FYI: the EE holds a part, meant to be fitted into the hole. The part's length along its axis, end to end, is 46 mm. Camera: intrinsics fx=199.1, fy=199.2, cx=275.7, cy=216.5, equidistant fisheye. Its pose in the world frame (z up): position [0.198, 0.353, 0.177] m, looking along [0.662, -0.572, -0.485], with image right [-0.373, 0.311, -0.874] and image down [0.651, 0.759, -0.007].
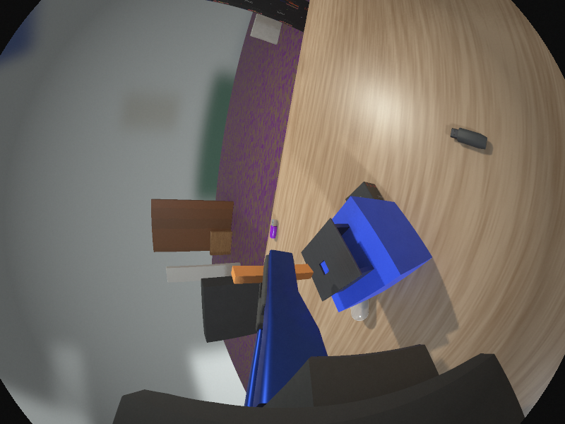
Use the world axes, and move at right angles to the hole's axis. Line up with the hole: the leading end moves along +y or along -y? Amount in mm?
1.8 mm -y

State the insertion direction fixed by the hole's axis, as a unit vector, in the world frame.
[0.00, 0.00, -1.00]

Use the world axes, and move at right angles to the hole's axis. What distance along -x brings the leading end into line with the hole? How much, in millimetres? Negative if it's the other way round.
-3.5

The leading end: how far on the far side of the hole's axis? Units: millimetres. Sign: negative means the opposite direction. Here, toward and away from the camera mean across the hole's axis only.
-3.9

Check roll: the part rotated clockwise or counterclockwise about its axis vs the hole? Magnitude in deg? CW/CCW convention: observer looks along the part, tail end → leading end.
Can't tell exactly from this view: probably between 3.0° clockwise and 27.0° counterclockwise. I'd look again from closer, or from another side.

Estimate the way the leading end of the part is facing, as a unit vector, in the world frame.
[0.00, 0.09, -1.00]

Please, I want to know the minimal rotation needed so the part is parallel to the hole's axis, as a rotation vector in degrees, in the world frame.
[-5, 0, 0]
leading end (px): [309, 271]
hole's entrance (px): [324, 267]
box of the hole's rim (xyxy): [318, 259, 329, 275]
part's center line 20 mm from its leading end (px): [279, 273]
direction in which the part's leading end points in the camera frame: [0.90, 0.08, 0.43]
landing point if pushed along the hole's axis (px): [328, 267]
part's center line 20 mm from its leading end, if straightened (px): [280, 276]
